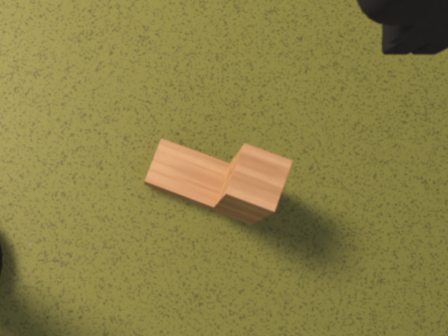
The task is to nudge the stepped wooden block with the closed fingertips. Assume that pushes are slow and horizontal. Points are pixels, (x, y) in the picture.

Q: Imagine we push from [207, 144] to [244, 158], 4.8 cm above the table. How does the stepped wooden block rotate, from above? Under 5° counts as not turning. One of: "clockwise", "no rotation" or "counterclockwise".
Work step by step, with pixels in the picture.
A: In the picture, it goes mostly right.
The center of mass is at [231, 184]. Projected to the push's height, it's at [237, 177].
The push's line passes above the center of mass.
Pushing right, above the center of mass, turns it clockwise.
Answer: clockwise
